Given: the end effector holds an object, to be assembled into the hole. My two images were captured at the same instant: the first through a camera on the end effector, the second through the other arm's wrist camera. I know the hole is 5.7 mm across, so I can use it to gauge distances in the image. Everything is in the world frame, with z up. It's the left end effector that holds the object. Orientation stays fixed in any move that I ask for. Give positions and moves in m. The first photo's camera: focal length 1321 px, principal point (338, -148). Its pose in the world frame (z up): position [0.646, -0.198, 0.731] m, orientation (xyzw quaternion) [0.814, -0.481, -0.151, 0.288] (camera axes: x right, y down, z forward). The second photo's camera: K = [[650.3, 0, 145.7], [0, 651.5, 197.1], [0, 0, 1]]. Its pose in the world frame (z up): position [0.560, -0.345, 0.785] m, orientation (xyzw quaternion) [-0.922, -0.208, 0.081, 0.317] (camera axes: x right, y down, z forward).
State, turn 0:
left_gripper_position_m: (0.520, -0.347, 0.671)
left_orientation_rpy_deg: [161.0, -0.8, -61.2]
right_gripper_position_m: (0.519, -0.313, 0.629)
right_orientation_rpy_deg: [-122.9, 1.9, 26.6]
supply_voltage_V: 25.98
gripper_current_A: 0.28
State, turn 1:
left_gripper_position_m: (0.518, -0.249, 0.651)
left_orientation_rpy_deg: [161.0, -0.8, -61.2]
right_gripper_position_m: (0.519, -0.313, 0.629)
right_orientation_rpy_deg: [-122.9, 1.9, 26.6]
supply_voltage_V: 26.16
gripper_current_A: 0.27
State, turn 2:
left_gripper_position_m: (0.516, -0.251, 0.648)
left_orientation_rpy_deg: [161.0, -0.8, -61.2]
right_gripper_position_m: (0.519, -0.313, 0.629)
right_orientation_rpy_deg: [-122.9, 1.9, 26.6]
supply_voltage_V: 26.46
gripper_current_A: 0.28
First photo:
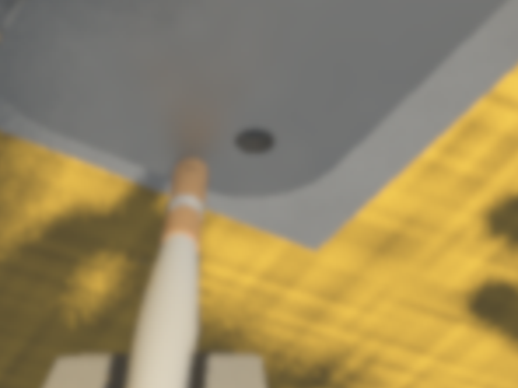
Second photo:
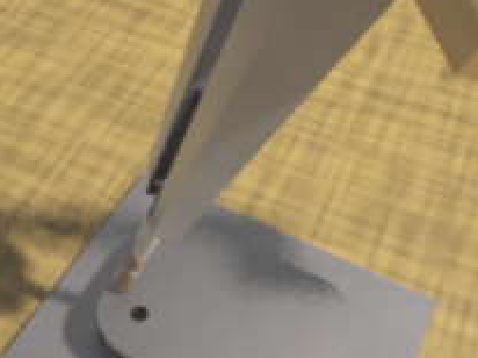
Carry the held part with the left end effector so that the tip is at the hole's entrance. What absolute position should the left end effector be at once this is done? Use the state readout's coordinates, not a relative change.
(0.525, -0.257, 0.647)

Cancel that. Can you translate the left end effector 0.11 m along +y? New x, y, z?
(0.516, -0.141, 0.648)

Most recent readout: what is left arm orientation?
[161.0, -0.8, -61.2]
